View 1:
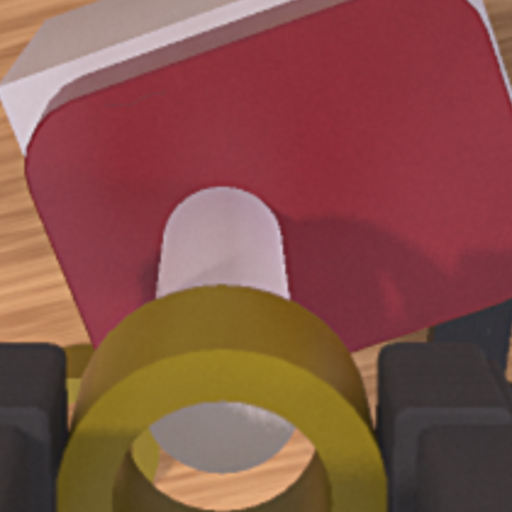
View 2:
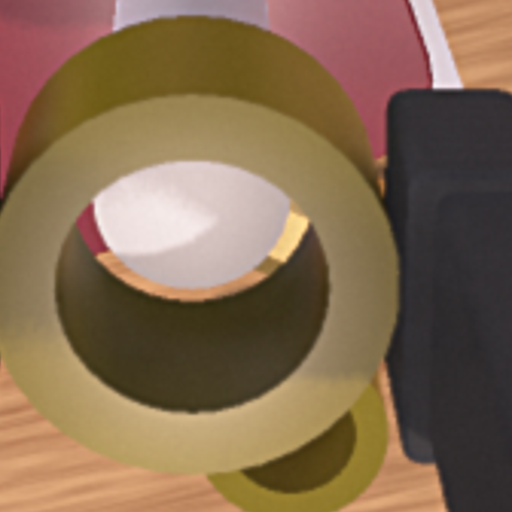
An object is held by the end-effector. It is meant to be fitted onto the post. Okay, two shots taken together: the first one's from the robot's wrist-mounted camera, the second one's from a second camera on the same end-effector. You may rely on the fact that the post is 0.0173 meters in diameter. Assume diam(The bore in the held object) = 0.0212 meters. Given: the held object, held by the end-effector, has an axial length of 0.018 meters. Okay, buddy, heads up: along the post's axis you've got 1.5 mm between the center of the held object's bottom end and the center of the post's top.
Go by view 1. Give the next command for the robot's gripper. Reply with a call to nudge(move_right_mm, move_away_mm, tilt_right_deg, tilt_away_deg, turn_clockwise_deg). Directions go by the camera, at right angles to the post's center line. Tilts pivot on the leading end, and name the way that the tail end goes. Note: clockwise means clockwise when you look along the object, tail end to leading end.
nudge(0.0, -1.7, 0, 0, 0)
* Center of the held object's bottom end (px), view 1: (222, 421)
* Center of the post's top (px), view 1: (222, 401)
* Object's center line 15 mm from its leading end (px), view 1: (222, 488)
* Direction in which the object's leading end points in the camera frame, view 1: [0.00, -0.23, 0.97]
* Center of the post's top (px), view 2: (191, 198)
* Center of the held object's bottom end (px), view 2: (192, 188)
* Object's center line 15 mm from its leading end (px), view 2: (192, 270)
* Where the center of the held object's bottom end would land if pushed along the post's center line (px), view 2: (192, 180)
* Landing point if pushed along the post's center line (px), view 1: (222, 415)
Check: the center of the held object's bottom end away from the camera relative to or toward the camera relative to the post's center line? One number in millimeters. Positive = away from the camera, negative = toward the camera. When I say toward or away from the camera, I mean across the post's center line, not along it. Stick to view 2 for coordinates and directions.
-2
